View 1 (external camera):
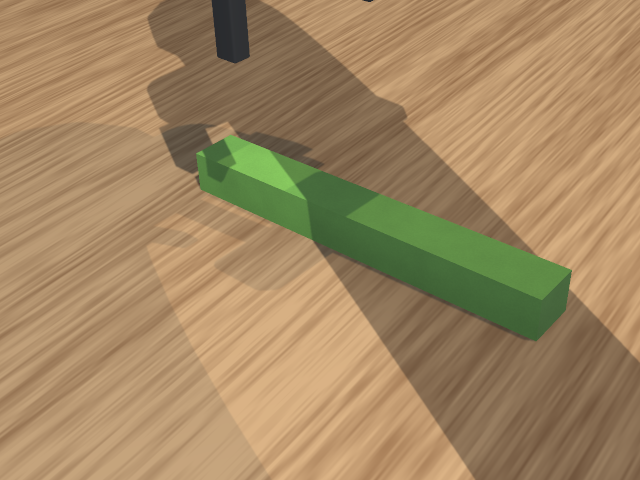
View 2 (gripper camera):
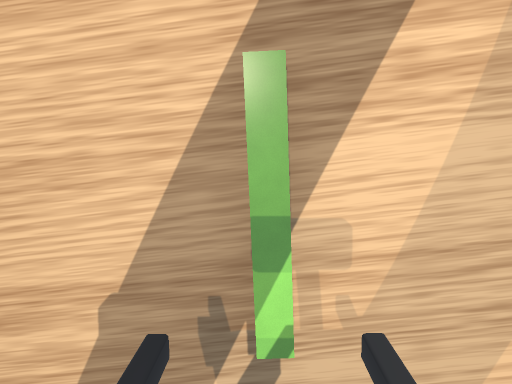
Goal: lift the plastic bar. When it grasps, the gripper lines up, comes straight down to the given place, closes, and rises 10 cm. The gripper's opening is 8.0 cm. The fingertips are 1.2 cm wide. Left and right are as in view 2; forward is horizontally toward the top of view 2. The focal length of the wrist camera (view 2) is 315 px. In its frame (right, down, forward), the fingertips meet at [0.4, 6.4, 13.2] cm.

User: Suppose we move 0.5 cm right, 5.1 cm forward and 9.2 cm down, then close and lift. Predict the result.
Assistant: It's held firmly, and lifts cleanly.
